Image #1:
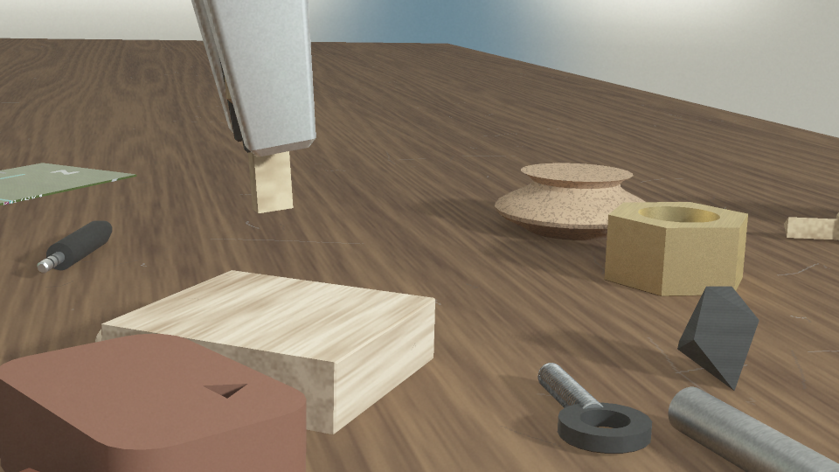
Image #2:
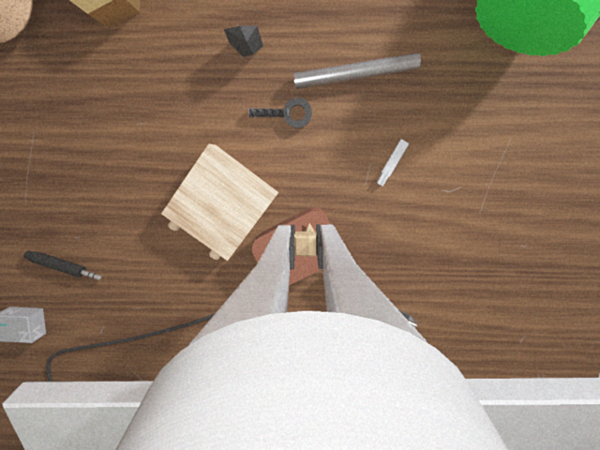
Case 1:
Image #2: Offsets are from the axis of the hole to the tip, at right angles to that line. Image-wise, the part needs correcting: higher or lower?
Lower
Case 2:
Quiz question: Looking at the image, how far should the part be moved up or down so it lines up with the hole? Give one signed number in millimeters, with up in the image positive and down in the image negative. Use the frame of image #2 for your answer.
-7.1 mm
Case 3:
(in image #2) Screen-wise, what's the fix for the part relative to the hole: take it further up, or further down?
Take it further down on the screen.
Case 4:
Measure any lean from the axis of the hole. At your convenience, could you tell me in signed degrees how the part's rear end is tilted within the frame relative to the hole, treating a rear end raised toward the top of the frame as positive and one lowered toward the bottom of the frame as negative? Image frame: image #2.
-3°
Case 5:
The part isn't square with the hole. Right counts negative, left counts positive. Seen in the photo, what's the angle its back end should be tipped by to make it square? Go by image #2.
-6°
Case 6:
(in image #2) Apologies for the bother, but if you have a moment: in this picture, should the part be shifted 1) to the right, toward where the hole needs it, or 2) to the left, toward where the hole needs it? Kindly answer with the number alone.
2
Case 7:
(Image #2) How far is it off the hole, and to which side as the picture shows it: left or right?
2.3 mm to the right
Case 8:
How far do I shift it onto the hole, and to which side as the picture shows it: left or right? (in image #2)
2.3 mm to the left
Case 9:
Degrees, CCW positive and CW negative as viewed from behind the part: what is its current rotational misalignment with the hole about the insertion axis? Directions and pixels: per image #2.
-26°
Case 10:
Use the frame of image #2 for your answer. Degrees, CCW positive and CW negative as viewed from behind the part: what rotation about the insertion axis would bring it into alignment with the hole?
26°
